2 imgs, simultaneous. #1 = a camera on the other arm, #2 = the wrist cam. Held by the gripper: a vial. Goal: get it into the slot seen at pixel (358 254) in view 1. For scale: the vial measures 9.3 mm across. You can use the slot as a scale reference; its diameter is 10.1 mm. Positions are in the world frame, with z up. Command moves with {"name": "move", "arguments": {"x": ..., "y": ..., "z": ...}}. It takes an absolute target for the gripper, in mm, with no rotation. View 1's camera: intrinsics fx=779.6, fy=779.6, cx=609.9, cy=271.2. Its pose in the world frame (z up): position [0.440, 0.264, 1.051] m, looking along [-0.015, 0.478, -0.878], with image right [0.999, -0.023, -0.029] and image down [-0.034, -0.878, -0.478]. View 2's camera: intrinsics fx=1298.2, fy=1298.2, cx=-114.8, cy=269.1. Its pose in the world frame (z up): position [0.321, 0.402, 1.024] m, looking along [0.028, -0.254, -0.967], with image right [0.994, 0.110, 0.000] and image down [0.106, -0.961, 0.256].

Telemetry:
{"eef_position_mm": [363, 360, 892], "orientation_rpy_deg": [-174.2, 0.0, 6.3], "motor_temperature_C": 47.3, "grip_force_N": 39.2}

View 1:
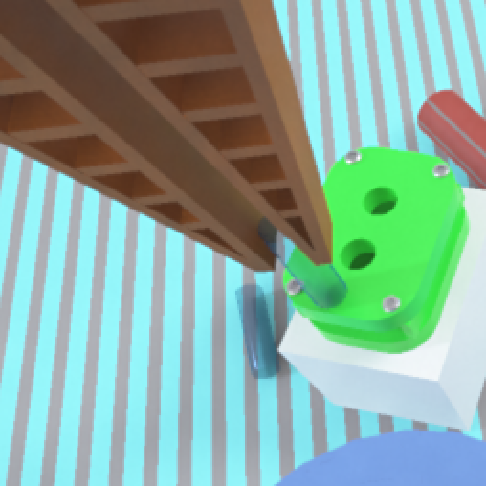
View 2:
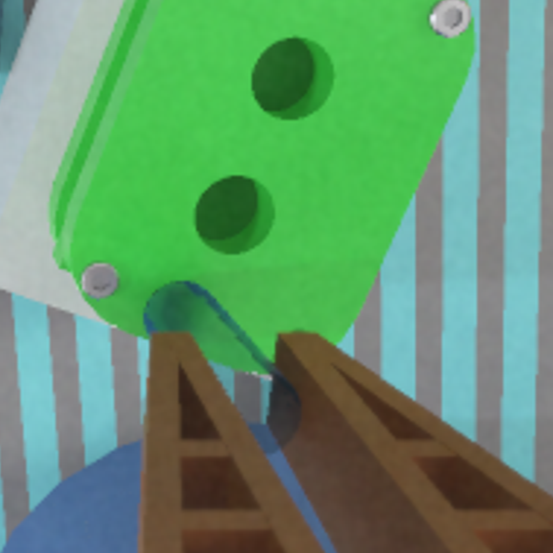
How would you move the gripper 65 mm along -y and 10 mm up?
{"name": "move", "arguments": {"x": 363, "y": 295, "z": 902}}
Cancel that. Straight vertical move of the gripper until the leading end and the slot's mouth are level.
{"name": "move", "arguments": {"x": 363, "y": 360, "z": 890}}
